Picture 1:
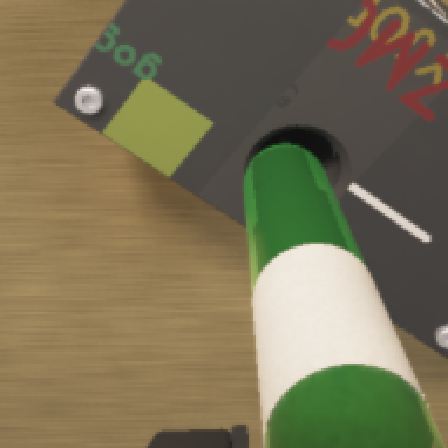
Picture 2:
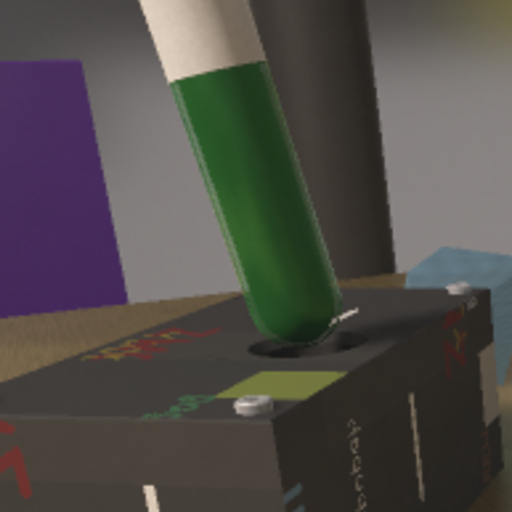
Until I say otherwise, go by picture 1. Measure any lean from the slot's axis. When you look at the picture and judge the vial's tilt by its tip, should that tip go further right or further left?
The tip should go further right.

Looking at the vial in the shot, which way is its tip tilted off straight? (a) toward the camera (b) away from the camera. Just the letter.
b

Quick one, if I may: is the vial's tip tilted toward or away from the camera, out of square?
Away

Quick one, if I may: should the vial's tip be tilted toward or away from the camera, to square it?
Toward

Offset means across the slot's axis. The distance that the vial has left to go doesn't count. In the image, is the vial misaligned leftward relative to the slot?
Yes

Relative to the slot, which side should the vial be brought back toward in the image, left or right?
Right
